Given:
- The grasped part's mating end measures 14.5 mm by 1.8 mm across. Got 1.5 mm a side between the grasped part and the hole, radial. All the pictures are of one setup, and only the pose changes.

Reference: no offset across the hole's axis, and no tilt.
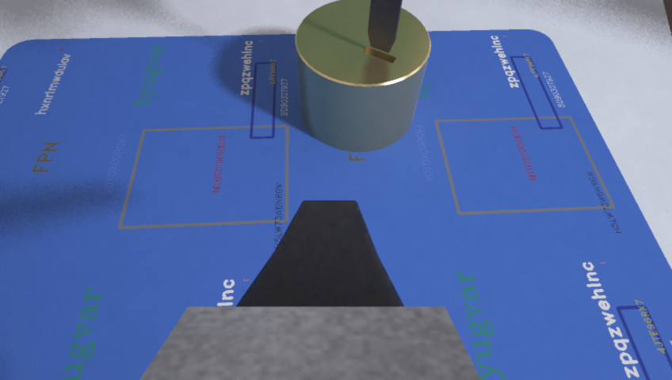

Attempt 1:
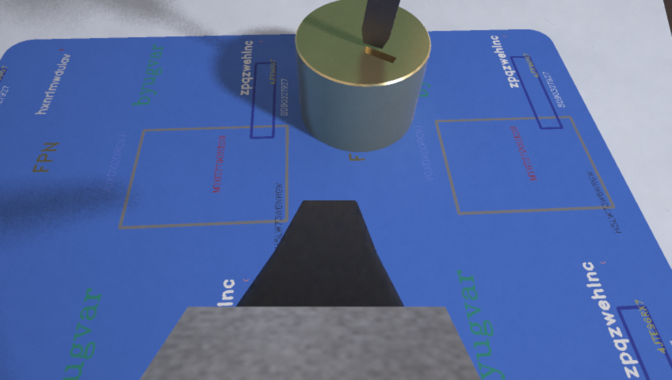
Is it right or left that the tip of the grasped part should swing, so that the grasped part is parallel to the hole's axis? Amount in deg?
6° right
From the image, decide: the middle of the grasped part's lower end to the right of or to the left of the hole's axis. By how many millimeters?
4 mm left
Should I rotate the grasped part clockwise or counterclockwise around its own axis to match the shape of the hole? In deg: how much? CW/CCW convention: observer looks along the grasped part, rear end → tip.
12° clockwise
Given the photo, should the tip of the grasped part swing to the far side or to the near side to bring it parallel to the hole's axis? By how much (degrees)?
4° to the near side
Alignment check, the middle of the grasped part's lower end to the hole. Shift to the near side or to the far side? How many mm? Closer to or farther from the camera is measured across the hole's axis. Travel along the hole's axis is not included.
4 mm to the near side
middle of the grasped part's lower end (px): (372, 45)
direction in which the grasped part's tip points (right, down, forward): [-0.11, 0.47, 0.87]
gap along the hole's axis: 2 mm

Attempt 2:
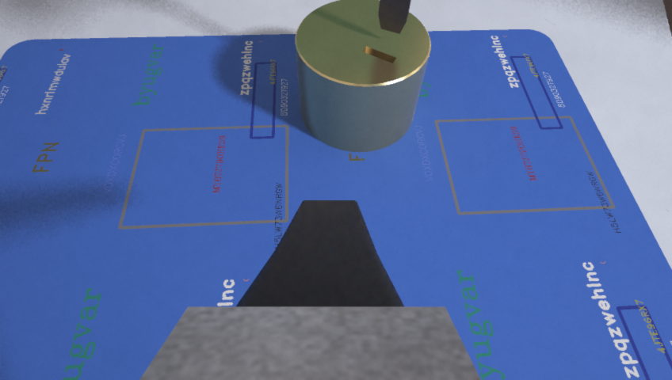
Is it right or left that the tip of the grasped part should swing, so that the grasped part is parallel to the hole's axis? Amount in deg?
0°
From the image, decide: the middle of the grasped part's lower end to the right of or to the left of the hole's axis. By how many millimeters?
4 mm right
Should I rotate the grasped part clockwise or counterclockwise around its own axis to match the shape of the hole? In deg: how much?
7° clockwise
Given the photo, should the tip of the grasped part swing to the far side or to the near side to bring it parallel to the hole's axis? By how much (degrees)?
1° to the near side
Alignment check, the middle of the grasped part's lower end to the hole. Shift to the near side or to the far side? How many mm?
10 mm to the near side
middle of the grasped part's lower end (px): (390, 30)
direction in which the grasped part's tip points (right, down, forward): [-0.02, 0.53, 0.85]
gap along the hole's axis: 8 mm
